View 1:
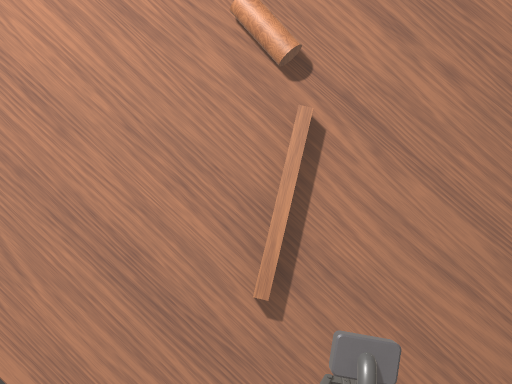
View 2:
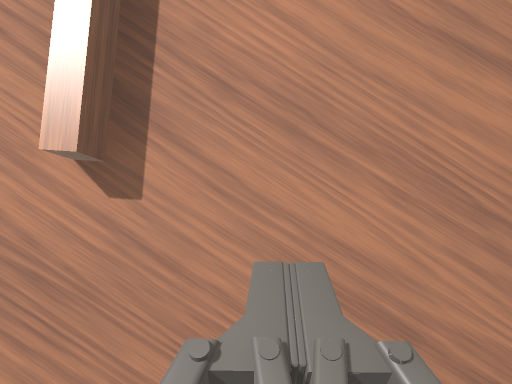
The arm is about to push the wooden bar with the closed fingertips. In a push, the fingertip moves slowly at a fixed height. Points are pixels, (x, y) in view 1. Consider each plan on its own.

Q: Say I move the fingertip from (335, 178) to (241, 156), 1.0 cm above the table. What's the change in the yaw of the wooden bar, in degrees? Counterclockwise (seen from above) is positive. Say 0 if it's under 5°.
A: 43

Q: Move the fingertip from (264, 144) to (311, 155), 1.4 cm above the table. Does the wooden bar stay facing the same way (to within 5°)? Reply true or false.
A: false

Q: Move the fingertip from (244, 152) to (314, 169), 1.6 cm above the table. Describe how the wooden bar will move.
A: It slides, and turns clockwise by about 30° (seen from above).
